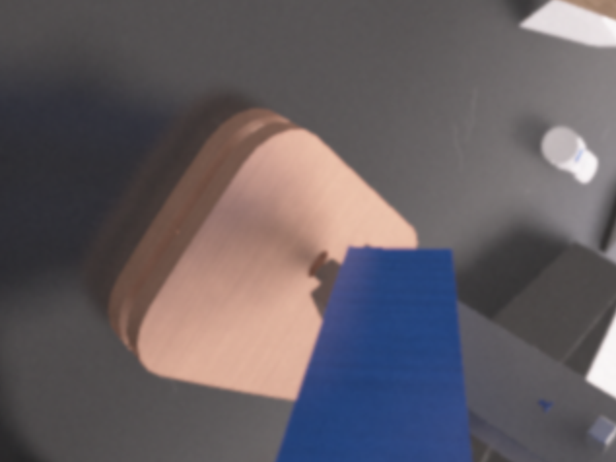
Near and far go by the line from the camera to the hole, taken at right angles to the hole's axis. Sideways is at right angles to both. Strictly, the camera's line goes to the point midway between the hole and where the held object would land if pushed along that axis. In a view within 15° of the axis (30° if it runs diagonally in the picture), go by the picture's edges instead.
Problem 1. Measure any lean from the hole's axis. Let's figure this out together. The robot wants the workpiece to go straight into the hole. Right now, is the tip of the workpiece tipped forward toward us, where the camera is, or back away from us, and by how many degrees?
Back away from us, 6 degrees.

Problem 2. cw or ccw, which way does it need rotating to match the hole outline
ccw

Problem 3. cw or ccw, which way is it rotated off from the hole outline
cw
